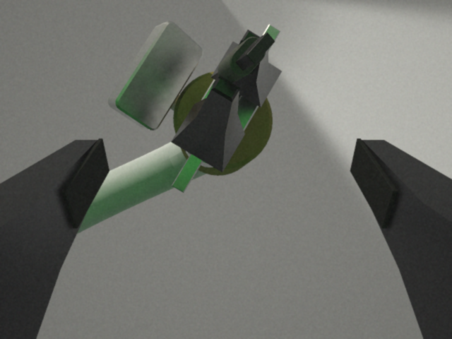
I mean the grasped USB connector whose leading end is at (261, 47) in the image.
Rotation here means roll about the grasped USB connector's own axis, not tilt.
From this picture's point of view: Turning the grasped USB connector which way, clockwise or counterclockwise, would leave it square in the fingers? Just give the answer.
counterclockwise
